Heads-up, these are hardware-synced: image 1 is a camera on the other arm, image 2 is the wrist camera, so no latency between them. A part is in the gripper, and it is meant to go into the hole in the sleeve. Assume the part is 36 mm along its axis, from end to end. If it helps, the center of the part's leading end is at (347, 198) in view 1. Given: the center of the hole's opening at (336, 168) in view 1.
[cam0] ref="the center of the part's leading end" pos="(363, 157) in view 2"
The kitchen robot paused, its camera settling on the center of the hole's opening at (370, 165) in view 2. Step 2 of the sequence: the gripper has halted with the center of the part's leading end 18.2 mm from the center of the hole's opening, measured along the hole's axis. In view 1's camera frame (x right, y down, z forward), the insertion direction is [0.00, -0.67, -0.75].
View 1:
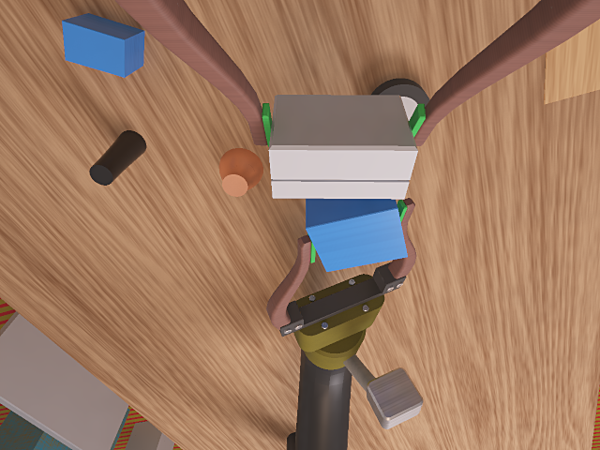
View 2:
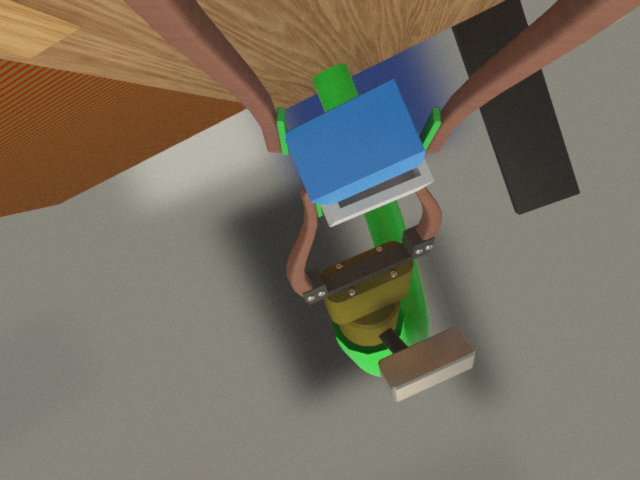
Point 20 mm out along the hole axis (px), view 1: (333, 202)
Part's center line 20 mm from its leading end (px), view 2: (357, 149)
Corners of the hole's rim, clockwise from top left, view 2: (317, 155), (398, 124), (421, 175), (340, 208)
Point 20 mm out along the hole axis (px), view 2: (379, 153)
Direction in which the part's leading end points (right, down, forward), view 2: [0.21, -0.06, 0.98]
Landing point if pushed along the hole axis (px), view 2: (355, 168)
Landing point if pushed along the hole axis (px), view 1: (351, 166)
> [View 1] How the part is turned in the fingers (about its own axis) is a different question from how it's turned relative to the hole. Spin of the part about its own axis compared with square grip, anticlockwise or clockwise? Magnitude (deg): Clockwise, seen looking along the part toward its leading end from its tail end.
Anticlockwise, 23°
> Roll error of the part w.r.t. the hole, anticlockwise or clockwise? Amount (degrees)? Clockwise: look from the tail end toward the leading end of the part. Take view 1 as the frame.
0°
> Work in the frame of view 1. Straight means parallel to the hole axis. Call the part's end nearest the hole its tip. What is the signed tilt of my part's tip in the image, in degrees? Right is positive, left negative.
-18°
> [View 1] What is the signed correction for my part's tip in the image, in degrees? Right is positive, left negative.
18°
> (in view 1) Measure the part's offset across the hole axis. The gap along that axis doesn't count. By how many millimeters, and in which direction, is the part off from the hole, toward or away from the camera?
2 mm away from the camera
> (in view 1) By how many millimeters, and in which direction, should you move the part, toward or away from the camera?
2 mm toward the camera
